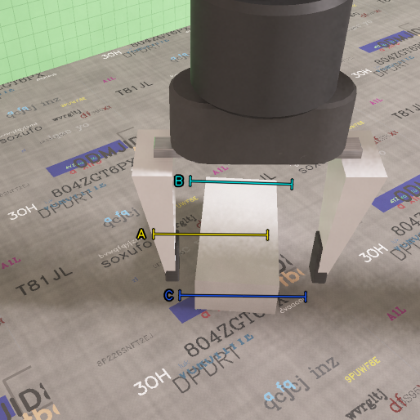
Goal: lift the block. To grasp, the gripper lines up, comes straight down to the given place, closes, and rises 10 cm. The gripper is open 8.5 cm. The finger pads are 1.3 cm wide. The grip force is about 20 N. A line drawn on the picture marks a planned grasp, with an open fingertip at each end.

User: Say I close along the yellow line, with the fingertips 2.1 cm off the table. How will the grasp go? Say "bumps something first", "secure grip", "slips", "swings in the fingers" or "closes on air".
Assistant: bumps something first
